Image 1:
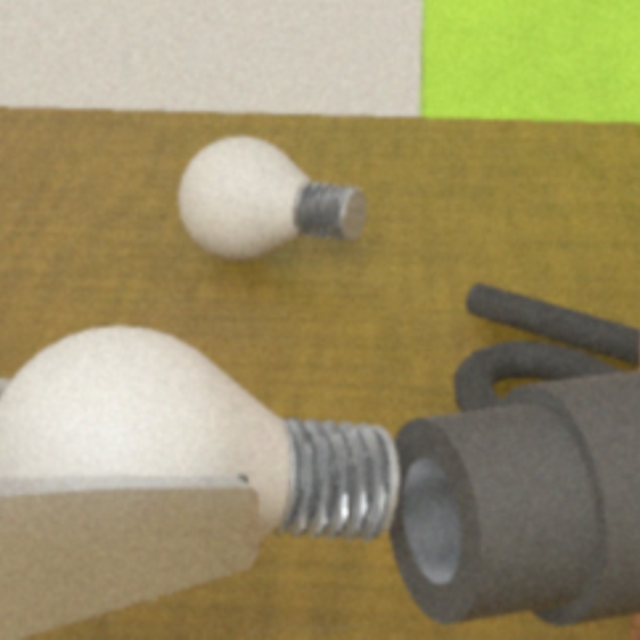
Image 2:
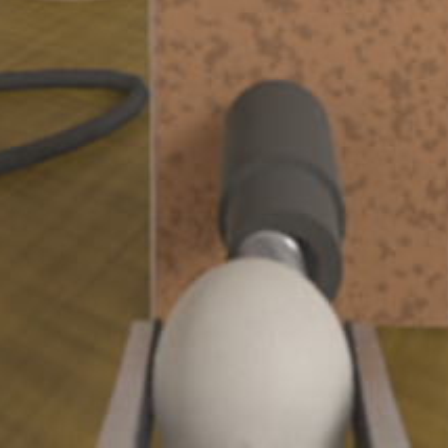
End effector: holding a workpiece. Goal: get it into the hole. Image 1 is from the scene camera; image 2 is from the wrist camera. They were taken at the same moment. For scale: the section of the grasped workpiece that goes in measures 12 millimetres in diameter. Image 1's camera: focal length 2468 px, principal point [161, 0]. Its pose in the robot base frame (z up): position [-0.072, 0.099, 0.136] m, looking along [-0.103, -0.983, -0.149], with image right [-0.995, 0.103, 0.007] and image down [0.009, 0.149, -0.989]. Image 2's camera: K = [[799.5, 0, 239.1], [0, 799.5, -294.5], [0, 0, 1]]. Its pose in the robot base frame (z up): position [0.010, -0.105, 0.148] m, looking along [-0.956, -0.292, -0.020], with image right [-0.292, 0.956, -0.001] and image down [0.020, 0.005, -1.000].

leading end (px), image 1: [377, 483]
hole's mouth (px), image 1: [431, 520]
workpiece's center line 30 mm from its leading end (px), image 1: [96, 462]
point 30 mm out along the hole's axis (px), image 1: [158, 560]
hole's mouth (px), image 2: [284, 268]
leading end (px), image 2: [269, 267]
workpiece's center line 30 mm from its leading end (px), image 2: [250, 391]
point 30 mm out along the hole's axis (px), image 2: [292, 425]
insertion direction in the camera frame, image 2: [0.02, -0.02, 1.00]
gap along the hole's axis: 0.0048 m
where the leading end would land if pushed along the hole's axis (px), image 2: [269, 247]
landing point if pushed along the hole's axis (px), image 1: [419, 477]

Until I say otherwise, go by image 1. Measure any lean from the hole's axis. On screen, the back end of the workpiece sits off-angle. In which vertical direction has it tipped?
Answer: Up

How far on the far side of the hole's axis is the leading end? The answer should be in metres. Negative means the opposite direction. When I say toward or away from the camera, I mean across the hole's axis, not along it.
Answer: 0.0010

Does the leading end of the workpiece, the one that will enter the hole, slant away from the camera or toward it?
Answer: toward

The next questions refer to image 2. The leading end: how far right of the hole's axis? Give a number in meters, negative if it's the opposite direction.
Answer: -0.0025

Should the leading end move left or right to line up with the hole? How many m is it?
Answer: right, 0.0025 m

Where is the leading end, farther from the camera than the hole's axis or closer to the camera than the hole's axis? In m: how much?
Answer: closer, 0.0038 m

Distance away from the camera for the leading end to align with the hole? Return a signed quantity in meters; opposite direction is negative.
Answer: 0.0038
